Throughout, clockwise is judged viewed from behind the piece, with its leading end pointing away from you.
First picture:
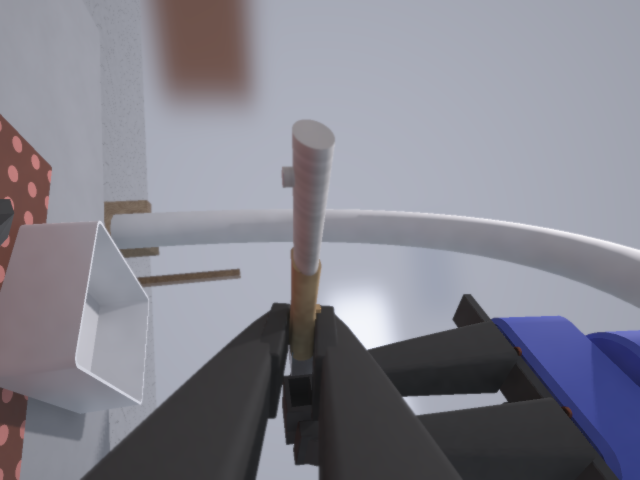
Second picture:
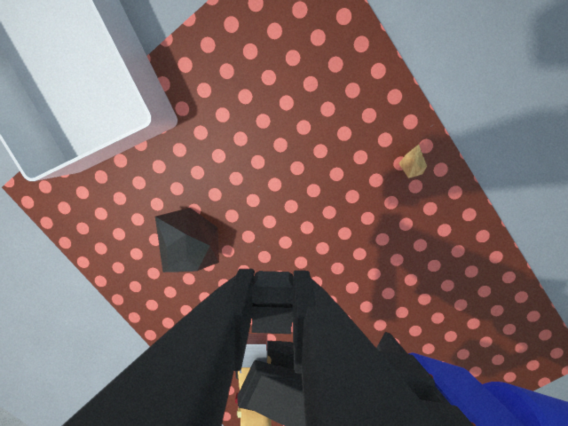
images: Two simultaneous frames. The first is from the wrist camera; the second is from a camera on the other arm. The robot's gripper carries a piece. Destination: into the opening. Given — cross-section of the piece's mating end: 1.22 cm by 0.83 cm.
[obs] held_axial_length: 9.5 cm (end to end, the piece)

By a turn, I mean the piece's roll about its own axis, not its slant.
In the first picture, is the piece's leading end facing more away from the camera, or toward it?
Away
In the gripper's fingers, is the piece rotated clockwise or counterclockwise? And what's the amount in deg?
Counterclockwise, 11°
